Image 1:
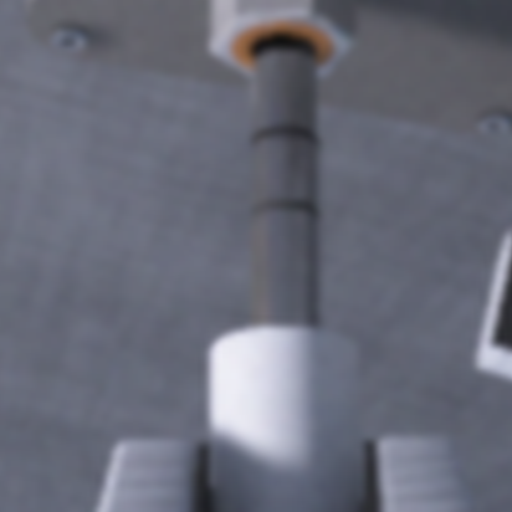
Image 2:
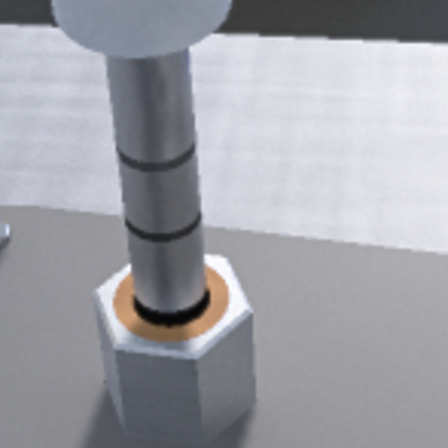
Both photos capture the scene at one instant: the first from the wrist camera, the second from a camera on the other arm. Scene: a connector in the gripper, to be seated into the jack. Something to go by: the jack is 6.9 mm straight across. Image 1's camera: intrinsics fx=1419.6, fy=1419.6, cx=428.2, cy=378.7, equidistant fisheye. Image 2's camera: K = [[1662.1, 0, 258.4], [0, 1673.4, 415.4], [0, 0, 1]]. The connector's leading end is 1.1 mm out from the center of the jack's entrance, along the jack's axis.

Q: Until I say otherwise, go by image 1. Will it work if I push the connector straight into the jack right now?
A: Yes. It's lined up and straight, so guide it straight in.
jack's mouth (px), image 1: (282, 49)
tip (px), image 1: (285, 59)
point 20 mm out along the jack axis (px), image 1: (280, 237)
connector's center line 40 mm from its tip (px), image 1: (286, 461)
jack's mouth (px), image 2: (171, 299)
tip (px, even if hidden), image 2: (170, 292)
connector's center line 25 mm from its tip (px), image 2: (147, 57)
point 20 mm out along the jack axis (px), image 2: (153, 118)
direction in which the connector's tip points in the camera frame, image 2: [0.03, 0.64, 0.77]
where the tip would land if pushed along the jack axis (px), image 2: (171, 301)
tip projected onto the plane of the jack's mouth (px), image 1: (285, 49)
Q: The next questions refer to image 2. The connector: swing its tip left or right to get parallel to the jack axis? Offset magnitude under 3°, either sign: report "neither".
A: neither
